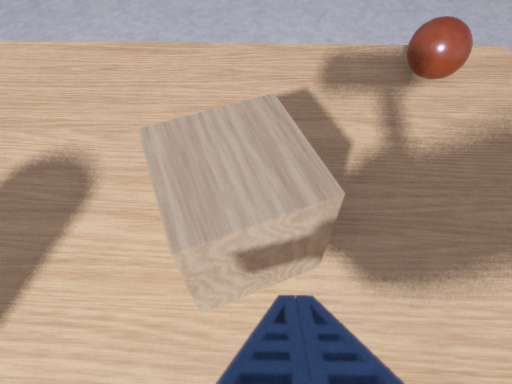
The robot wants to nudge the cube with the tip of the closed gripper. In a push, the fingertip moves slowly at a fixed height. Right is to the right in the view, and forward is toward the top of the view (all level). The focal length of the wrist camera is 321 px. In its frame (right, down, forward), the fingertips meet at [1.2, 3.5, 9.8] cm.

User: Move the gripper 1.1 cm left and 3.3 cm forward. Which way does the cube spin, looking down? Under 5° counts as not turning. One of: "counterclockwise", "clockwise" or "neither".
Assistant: neither
